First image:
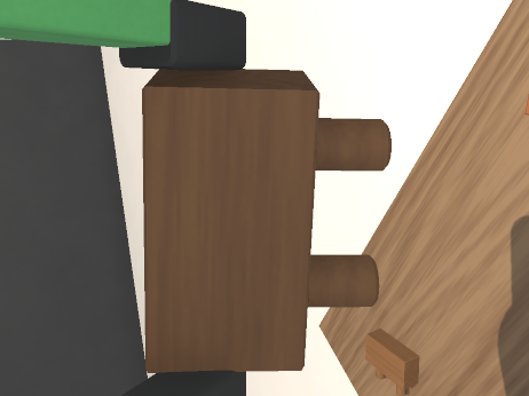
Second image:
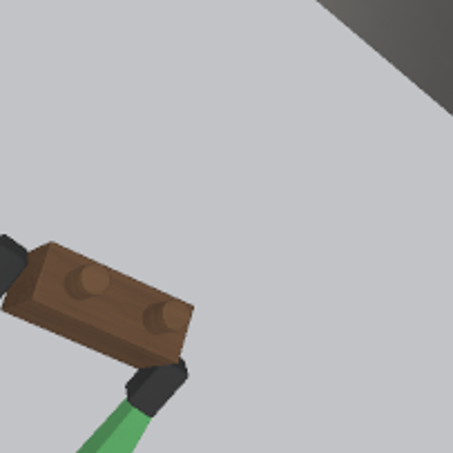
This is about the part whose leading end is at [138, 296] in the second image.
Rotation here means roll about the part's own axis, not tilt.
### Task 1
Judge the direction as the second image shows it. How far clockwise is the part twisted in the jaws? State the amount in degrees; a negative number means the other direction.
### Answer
-11.8

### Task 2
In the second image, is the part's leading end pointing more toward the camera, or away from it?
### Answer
Toward
